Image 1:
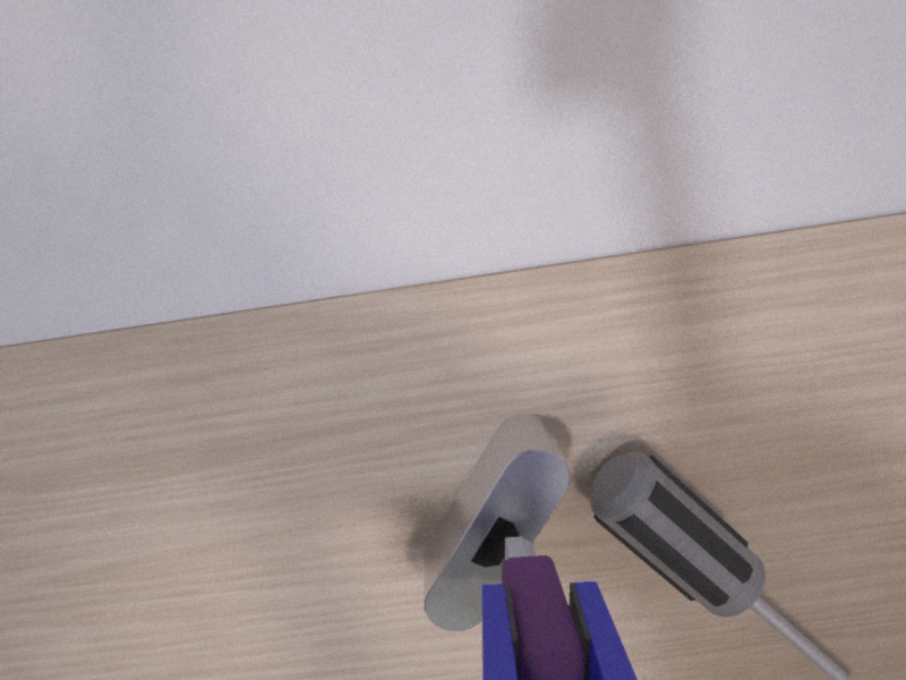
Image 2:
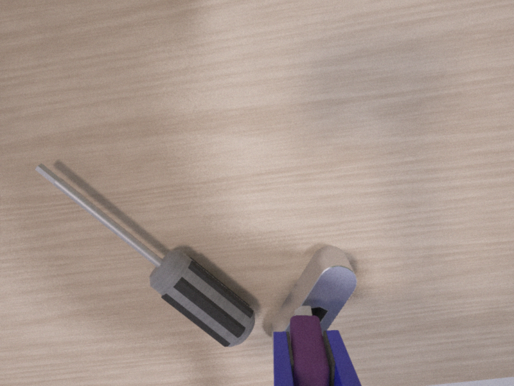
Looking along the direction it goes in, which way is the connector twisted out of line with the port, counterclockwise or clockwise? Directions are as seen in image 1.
It's twisted 29° counterclockwise out of line.
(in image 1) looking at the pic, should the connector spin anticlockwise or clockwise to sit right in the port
clockwise
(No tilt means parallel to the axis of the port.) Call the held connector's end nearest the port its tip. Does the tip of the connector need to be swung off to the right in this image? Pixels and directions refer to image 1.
Yes.
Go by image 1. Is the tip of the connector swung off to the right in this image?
No.
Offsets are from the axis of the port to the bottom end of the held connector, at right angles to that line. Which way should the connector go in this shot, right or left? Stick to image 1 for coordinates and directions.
It should go left.
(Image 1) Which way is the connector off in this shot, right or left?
It's off to the right.
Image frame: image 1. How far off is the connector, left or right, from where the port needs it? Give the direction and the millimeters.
4.8 mm right
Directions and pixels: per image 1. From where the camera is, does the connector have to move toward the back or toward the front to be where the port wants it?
front
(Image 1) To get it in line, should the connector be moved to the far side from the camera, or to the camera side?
To the camera side, 3.6 mm.
